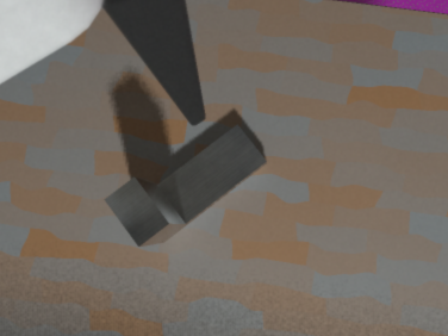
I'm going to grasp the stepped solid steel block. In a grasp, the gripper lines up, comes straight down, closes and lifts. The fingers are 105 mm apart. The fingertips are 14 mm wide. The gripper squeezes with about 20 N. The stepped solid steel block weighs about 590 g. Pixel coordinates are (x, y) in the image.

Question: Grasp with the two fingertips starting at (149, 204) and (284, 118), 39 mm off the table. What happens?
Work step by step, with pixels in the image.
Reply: Way in: a finger hits the stepped solid steel block at (132, 195).
Answer: A finger hits the stepped solid steel block on the way in.
